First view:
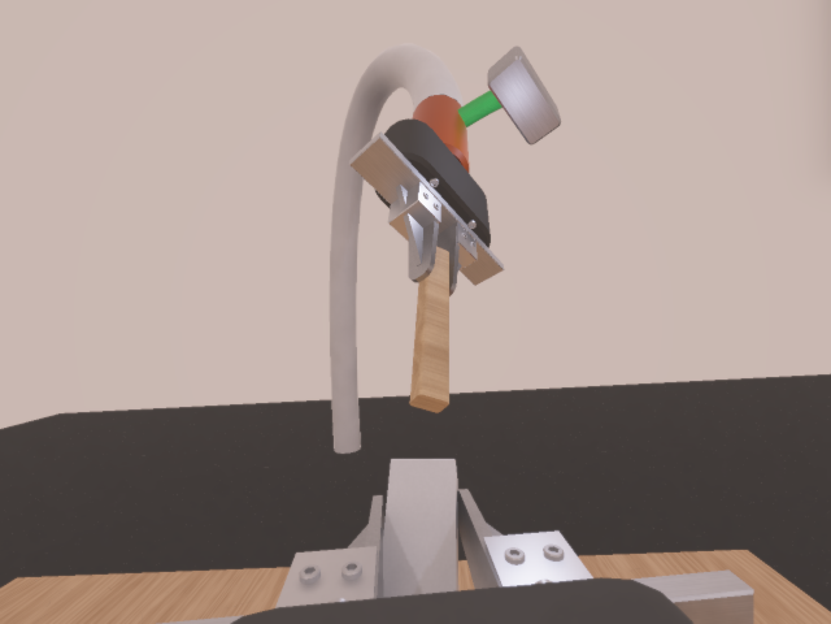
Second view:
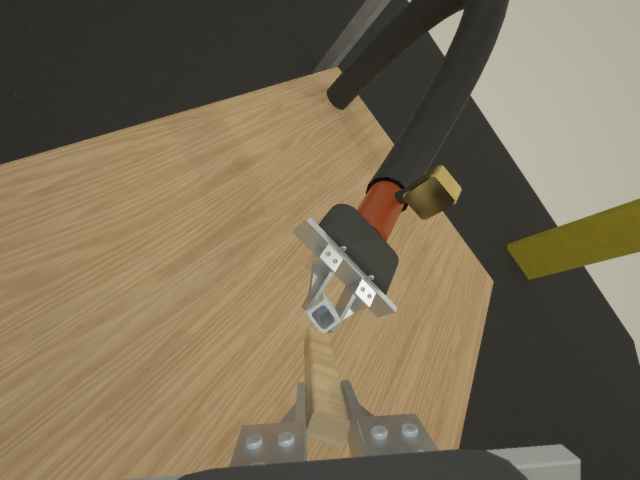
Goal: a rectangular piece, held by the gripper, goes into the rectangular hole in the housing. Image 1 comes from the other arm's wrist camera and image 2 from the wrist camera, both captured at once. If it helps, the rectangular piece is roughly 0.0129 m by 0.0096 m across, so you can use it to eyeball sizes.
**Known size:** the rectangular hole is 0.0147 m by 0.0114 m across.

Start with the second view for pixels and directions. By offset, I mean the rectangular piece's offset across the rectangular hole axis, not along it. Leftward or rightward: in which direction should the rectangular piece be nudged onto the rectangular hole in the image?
Rightward
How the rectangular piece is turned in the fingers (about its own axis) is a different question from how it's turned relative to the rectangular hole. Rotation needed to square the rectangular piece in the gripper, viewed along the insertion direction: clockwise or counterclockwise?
Counterclockwise
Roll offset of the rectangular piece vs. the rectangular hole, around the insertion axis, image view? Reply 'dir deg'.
ccw 33
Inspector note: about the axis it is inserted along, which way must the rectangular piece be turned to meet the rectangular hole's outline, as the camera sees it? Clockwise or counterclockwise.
clockwise
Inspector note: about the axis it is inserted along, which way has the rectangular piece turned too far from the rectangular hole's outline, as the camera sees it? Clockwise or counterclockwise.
counterclockwise
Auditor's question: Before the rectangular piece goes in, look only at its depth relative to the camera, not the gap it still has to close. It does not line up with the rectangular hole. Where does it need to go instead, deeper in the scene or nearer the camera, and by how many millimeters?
Nearer the camera, 4.0 mm
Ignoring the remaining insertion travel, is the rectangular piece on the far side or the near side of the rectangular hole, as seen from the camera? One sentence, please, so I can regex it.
It is on the far side.
